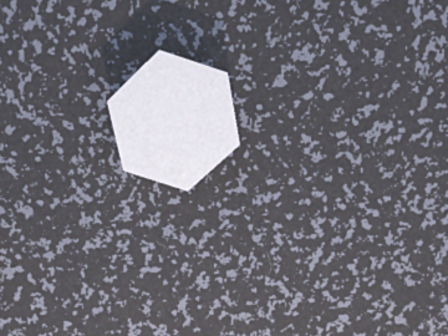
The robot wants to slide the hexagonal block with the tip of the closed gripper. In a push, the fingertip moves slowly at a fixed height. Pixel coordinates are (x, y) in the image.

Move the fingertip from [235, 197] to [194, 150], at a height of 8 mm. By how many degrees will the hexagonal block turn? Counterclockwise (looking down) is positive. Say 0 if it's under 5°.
0
